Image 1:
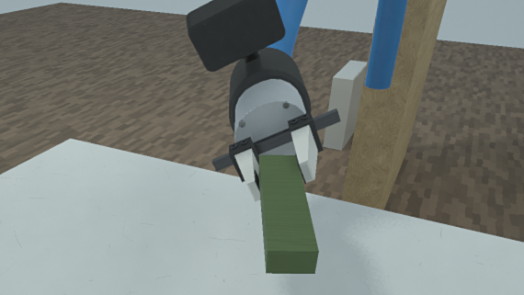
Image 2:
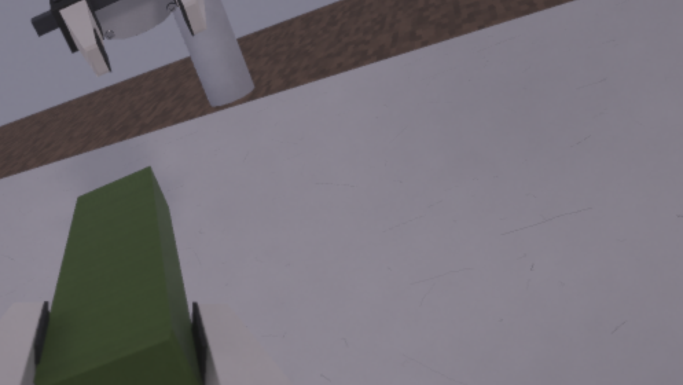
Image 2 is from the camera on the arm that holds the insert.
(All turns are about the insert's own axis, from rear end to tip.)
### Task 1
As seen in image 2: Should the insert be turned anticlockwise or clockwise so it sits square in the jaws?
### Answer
clockwise
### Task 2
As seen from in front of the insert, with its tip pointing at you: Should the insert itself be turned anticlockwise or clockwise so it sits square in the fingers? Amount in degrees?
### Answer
anticlockwise, 24 degrees
